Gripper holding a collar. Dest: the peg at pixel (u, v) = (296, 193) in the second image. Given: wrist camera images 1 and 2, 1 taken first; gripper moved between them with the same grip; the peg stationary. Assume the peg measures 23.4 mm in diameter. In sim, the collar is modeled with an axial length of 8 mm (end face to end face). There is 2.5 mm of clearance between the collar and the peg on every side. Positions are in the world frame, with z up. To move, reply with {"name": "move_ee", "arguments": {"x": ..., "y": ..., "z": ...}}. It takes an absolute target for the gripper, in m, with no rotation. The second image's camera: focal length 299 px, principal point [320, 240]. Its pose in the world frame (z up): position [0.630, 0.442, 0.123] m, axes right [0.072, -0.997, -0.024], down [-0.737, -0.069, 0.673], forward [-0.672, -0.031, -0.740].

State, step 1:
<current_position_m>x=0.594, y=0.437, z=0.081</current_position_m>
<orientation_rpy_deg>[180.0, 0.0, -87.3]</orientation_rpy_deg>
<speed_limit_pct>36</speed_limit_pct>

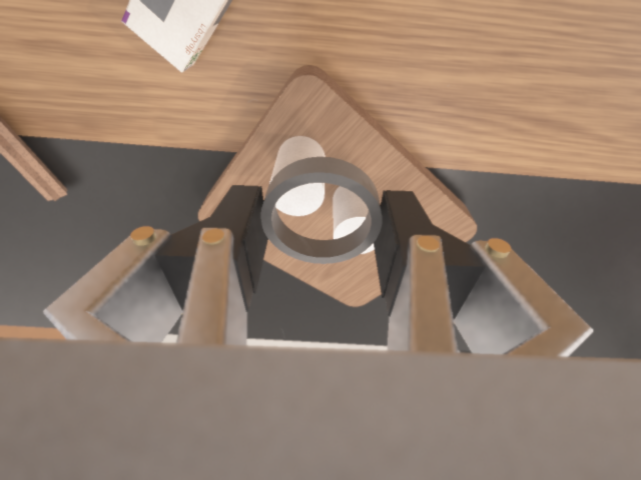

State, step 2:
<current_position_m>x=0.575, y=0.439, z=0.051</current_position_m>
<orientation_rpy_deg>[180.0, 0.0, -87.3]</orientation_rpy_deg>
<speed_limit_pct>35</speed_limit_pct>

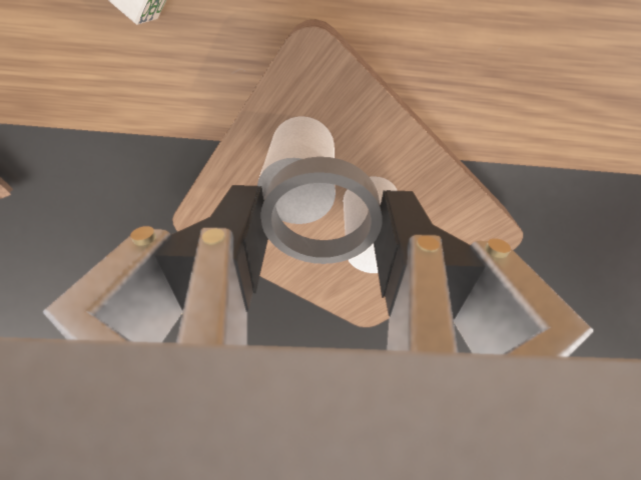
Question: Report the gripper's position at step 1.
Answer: x=0.594, y=0.437, z=0.081
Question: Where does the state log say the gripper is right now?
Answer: x=0.575, y=0.439, z=0.051
